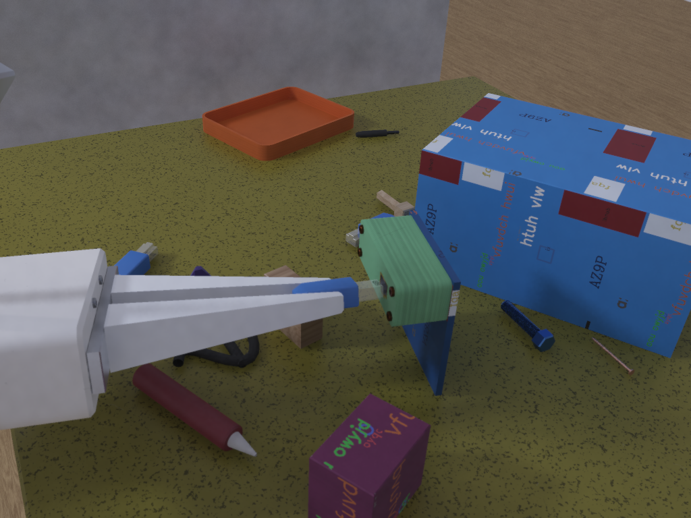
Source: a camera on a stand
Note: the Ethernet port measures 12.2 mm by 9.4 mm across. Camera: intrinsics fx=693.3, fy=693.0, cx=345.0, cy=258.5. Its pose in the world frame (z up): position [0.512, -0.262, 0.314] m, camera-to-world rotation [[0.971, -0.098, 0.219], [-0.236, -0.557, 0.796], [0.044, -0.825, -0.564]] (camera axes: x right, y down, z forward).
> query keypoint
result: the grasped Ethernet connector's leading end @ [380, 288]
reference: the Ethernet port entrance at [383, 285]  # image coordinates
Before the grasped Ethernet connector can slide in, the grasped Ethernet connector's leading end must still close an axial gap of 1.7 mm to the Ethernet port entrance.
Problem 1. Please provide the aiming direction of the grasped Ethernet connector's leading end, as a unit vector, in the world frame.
[1.00, 0.03, 0.00]

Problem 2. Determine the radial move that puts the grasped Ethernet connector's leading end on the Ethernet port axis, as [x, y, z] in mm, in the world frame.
[0.0, 0.3, 1.6]

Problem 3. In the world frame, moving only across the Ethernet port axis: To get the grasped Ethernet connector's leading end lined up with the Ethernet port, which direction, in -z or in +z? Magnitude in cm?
0.16 cm +z
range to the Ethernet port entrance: 39.1 cm

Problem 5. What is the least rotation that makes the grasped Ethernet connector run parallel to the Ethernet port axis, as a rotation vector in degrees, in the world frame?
[0, 0, -2]
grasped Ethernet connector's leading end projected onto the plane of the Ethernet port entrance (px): [383, 287]

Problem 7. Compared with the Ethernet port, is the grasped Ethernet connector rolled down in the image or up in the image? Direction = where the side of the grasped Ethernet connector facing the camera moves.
up

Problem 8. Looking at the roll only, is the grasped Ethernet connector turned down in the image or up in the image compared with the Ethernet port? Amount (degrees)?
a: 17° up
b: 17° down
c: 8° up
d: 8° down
a
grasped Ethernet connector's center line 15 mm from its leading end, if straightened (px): [354, 291]
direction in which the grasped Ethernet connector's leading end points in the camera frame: [0.96, -0.11, 0.25]
